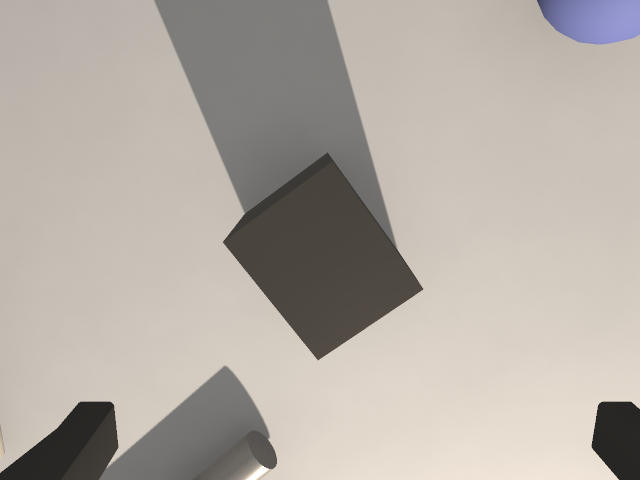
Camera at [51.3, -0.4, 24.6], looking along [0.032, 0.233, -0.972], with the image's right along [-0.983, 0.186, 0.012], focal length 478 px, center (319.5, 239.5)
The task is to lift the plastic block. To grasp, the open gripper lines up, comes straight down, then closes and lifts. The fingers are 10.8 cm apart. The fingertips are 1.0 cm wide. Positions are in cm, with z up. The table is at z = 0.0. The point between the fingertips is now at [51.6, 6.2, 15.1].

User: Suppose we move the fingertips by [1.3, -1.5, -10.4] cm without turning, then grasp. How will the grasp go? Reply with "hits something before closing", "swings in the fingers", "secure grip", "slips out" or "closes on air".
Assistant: secure grip
